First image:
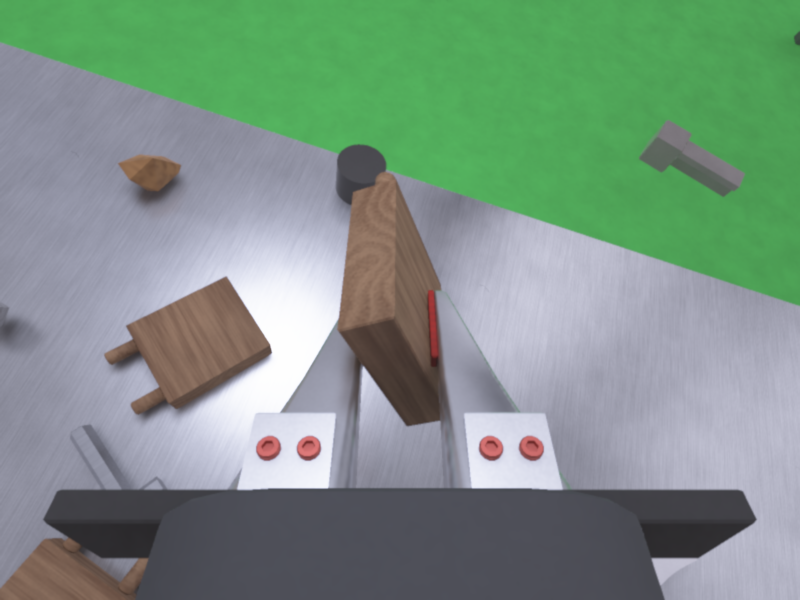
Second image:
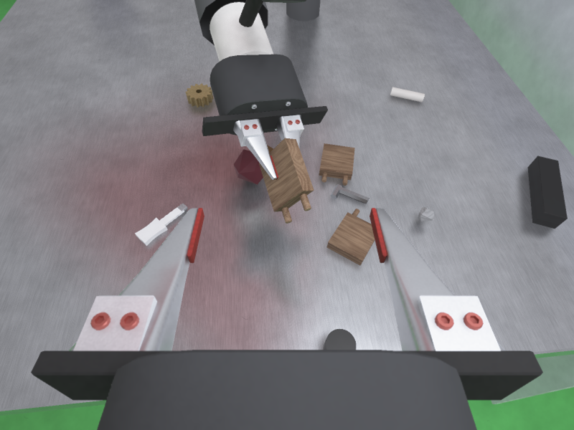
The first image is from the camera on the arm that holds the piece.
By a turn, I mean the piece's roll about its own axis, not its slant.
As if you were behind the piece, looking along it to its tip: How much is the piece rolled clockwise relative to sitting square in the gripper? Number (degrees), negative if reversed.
-20
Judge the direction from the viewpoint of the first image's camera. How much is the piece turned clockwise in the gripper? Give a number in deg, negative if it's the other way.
-20
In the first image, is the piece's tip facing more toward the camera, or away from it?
Away
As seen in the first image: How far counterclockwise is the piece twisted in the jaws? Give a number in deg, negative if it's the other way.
20
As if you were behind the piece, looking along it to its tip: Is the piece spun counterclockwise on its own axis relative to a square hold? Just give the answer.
Yes
